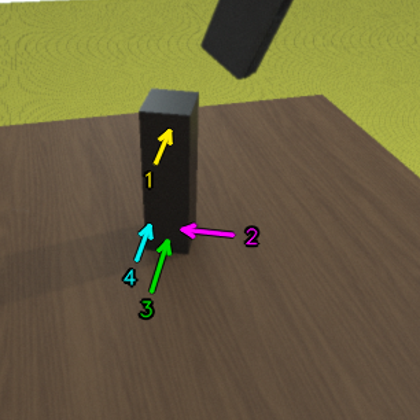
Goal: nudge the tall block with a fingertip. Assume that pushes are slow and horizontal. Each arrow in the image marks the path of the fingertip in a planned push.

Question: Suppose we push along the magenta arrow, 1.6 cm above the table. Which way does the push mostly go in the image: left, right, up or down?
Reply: left

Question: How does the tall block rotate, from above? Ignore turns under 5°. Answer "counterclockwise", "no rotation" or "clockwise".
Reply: clockwise
